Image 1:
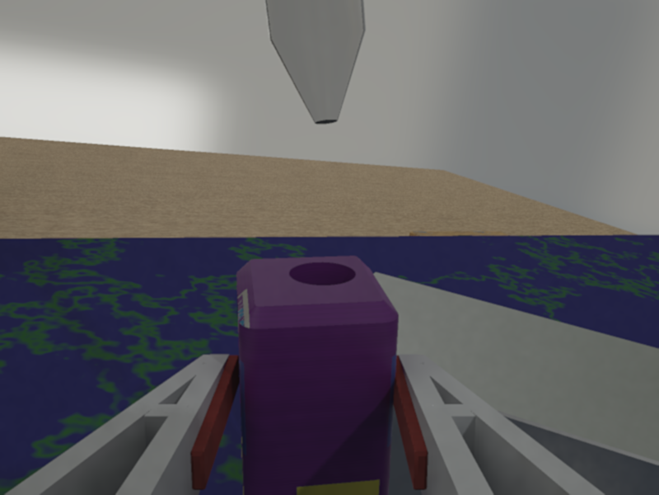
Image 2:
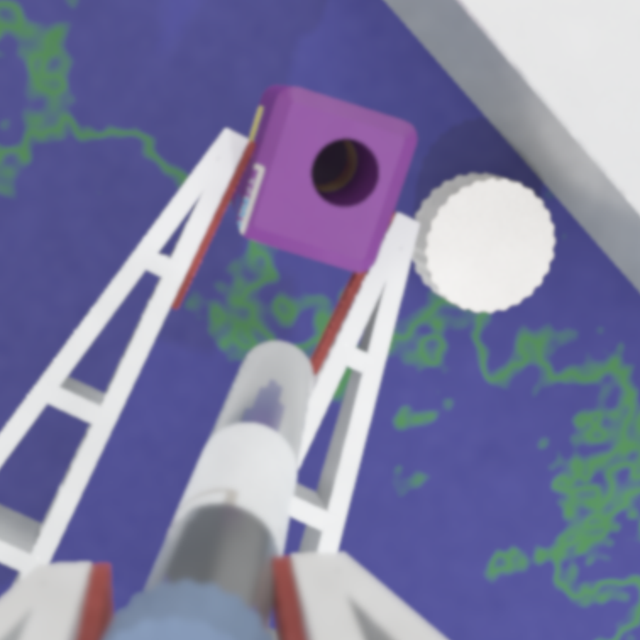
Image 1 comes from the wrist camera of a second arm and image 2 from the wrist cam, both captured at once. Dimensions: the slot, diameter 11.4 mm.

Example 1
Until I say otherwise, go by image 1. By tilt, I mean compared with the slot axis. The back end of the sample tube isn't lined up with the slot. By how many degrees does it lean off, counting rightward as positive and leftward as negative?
-6.7°
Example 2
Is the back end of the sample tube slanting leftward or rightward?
It slants leftward.
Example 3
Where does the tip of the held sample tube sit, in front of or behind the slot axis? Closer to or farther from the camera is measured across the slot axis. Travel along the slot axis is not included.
In front
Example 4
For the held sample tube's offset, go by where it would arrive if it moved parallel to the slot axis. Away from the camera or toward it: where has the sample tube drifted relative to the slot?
Toward it
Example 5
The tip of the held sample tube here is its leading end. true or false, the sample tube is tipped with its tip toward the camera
false
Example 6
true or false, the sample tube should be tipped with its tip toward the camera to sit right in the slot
true
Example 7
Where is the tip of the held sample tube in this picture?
[326, 121]
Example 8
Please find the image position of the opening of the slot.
[322, 273]
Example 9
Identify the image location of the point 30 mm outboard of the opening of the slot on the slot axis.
[325, 92]
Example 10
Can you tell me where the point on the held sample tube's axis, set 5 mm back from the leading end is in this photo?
[321, 76]
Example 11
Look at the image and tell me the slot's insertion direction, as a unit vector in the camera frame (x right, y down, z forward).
[-0.02, 0.95, 0.31]
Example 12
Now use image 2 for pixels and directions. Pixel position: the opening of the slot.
[345, 173]
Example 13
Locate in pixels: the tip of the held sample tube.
[280, 362]
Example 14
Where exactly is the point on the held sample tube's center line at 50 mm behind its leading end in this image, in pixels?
[249, 464]
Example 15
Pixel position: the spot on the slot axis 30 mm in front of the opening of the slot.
[369, 188]
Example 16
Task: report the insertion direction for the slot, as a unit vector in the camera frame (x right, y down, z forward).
[-0.01, -0.21, 0.98]
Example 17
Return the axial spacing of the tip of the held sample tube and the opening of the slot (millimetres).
28.8 mm
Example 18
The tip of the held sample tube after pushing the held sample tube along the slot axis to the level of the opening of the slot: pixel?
[269, 325]
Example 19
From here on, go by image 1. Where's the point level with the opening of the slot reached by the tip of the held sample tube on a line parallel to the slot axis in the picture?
[322, 351]
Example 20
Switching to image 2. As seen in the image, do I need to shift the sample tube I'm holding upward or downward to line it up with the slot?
upward
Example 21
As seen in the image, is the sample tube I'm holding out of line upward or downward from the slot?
downward
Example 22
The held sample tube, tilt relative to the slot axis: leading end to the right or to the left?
Right
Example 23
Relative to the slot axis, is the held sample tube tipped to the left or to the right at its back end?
Left
